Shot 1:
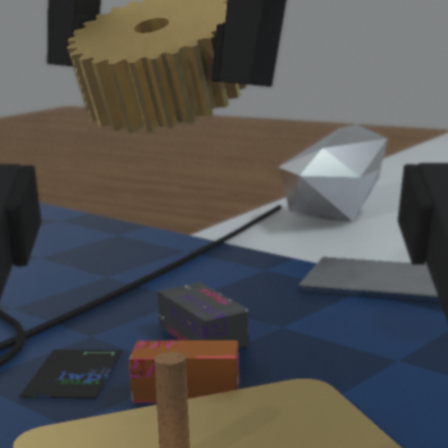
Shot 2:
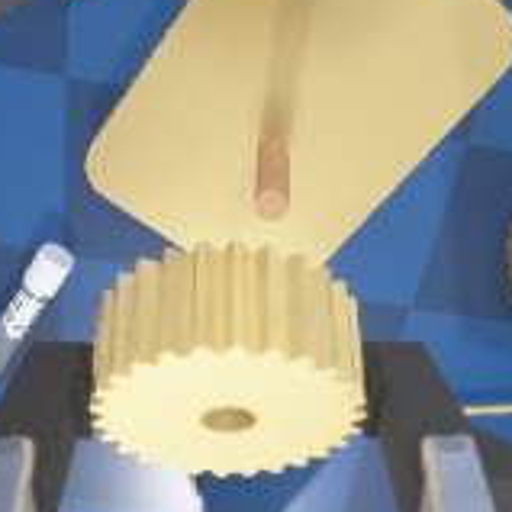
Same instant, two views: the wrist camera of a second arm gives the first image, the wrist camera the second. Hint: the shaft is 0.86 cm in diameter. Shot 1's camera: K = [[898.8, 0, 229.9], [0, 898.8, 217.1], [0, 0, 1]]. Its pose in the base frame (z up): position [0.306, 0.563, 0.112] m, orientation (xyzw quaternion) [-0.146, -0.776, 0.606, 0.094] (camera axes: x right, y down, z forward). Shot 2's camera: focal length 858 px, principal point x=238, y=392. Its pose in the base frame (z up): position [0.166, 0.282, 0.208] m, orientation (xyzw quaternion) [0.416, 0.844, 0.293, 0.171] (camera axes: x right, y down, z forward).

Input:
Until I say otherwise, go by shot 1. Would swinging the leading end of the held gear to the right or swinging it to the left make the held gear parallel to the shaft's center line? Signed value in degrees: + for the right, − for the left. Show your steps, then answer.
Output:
Leading end at x=167, y=91
10 mm back along its center line: x=159, y=57
If it were straight, that would be at x=166, y=53
The difference has a component of 6.8 px to the left
At about 3.76 px/mm, that's 6.8 / 3.76 = 1.8 mm
Its tail end leans asin(1.8 / 10) = 10° that way, so its leading end points to the right
Final answer: -10
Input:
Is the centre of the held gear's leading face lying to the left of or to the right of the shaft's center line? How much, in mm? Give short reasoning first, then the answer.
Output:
Leading end at x=167, y=91, shaft at x=169, y=357
Gap along the axis ≈ 71.1 mm
Pushed straight on, it lands at x=179, y=336
Its miss has a component of 11.0 px to the right
Scale that way ≈ 3.55 px/mm
Offset = 11.0 / 3.55 = 3.1 mm
Final answer: 3.1 mm right
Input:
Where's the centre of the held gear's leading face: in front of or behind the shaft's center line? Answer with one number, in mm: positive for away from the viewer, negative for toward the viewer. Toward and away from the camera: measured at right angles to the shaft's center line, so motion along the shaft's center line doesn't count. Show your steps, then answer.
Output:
Shot 1: leading end at x=167, y=91, shaft at x=169, y=357
Shot 2: leading end at x=228, y=323, shaft at x=271, y=205
Let g be the gap along the axis, d the offset away from shot 1's camera, and s the offset to the right in shot 1
s ≈ 3.1 mm
In shot 1 it looks 71.3 mm out along the axis: 0.92 g + 0.39 d = 71.3
In shot 2 it looks 20.1 mm out along the axis: 0.46 g - 0.7 d - 0.55 s = 20.1
Solving: g = 70.9 mm, d = 15.5 mm
Final answer: +15.5
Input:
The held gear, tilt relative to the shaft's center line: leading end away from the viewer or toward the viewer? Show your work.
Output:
If it were straight, the held gear would be seen about 84° from end-on
It's seen about 66° from end-on
Its tail end leans 84 - 66 = 18° toward the viewer, so its leading end points away from the viewer
Final answer: Away
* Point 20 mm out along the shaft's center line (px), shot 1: x=166, y=288
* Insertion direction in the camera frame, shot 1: [0.03, 0.97, 0.25]
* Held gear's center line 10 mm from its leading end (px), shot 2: x=228, y=372
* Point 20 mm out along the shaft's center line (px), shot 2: x=270, y=246
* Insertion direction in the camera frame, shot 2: [0.04, -0.64, 0.77]
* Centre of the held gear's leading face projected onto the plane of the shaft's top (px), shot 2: x=244, y=152
